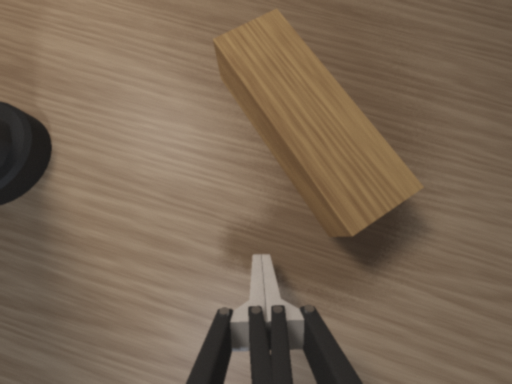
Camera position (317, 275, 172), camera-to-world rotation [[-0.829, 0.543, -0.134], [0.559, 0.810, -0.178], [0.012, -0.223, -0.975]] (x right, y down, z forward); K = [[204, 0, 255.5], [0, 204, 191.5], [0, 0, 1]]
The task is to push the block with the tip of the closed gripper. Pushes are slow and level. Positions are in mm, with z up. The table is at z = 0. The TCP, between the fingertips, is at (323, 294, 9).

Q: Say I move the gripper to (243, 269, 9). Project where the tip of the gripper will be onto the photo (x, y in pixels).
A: (324, 181)

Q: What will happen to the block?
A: It slides, and turns counterclockwise by about 15° (seen from above).

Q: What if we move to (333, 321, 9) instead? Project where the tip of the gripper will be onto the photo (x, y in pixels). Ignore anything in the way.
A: (269, 304)

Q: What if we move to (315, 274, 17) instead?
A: (255, 235)
